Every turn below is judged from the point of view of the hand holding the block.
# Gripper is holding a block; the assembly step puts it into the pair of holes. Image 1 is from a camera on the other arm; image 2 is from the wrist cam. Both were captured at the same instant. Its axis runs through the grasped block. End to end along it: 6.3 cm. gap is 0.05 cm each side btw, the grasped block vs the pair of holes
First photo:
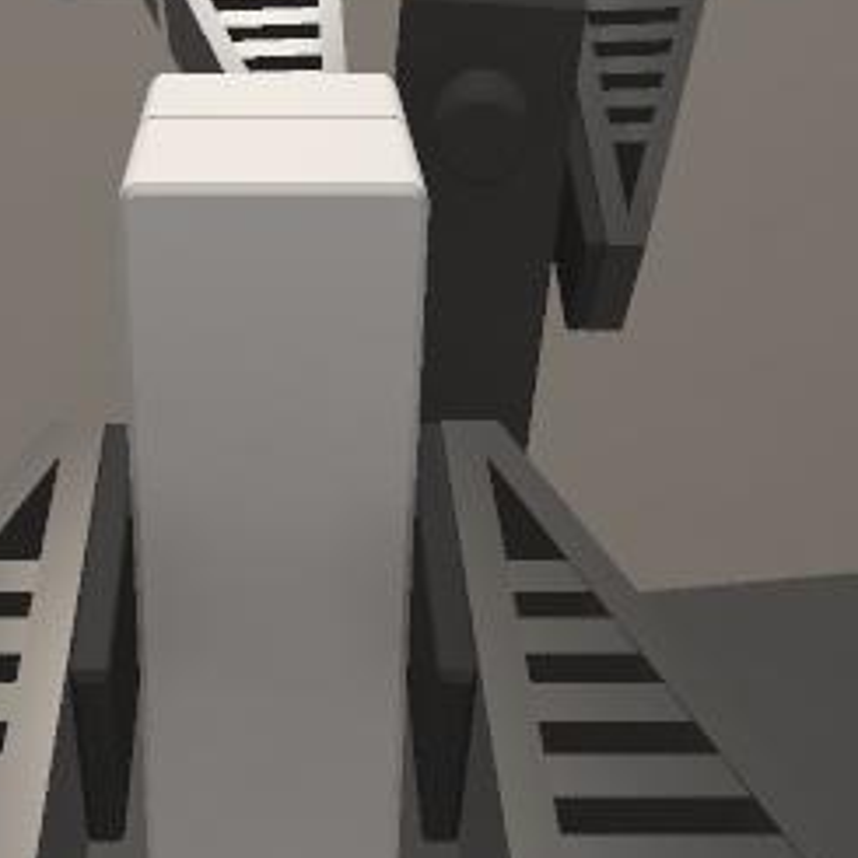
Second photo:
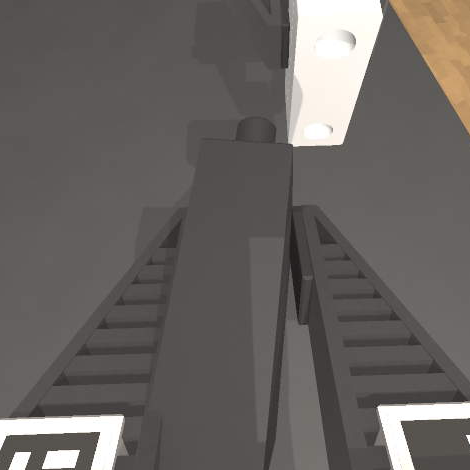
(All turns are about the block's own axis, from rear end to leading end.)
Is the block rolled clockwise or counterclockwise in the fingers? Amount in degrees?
counterclockwise, 5 deg
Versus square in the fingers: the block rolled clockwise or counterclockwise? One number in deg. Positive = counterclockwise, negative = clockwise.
5
